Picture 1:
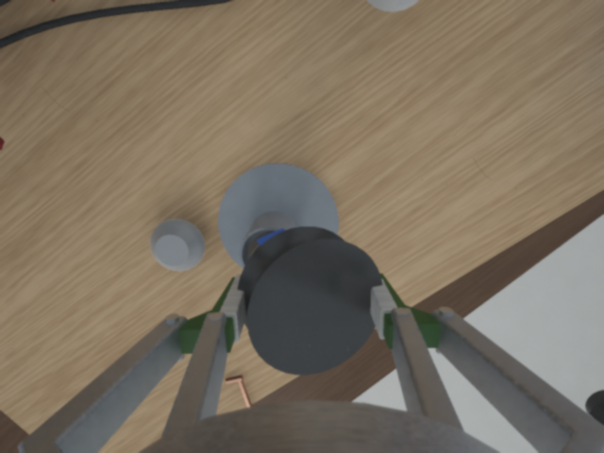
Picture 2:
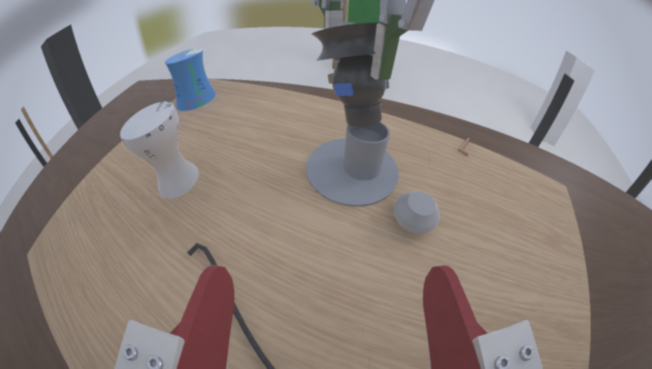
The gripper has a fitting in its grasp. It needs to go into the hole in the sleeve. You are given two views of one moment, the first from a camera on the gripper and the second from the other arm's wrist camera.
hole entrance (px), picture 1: (268, 255)
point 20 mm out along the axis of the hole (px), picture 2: (371, 108)
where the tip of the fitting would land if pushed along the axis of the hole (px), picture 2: (362, 129)
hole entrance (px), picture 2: (368, 129)
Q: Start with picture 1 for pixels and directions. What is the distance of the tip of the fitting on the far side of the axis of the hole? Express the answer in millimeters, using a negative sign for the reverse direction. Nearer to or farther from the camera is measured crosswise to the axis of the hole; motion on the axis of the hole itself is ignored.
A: -4.5
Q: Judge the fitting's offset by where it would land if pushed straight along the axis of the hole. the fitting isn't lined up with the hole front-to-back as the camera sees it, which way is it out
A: forward, toward the camera
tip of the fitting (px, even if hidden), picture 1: (270, 253)
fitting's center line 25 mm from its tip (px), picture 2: (360, 90)
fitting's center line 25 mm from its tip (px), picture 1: (283, 268)
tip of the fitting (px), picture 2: (364, 121)
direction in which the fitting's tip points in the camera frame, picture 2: [0.16, 0.84, 0.51]
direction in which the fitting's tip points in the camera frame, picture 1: [-0.34, -0.25, 0.90]
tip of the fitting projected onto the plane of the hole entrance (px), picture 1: (271, 249)
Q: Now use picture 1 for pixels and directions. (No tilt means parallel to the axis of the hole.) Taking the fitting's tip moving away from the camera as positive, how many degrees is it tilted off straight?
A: 6.4°
